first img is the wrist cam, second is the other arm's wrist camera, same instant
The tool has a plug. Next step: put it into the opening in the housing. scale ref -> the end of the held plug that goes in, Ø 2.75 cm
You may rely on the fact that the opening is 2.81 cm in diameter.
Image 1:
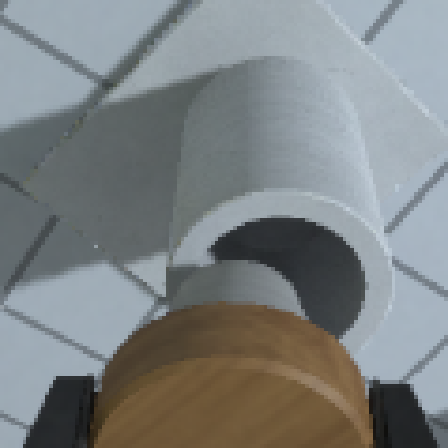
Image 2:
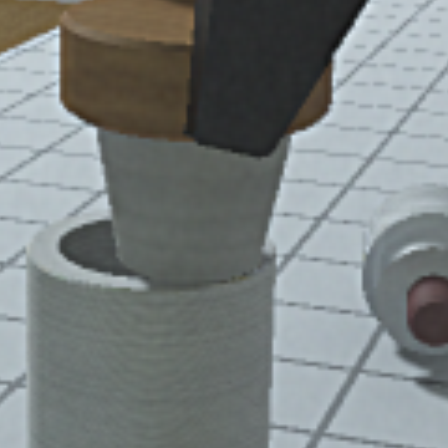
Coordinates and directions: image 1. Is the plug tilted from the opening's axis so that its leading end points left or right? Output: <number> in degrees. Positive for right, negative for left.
1

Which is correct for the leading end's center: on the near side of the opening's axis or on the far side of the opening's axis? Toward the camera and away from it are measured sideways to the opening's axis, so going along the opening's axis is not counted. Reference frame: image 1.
Far side

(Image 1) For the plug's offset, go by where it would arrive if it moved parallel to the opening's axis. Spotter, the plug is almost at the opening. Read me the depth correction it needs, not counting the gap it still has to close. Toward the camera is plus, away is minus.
+4 mm

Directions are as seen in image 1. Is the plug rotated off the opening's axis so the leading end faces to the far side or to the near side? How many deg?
0 degrees
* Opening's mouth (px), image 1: [278, 291]
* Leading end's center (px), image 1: [236, 312]
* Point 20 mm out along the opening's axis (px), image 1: [283, 371]
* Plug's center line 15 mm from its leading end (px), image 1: [234, 371]
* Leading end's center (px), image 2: [189, 256]
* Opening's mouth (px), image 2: [152, 245]
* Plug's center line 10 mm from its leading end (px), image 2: [191, 190]
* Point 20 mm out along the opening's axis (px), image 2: [154, 114]
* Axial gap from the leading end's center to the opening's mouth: 0 mm
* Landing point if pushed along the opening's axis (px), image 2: [189, 258]
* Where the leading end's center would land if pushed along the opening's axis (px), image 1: [236, 310]
